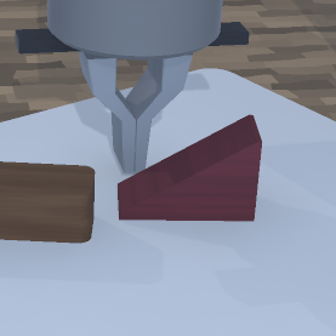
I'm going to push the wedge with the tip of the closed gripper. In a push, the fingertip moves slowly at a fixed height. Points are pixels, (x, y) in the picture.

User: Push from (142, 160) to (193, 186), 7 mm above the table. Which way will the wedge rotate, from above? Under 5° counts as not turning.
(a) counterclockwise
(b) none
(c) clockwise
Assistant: a
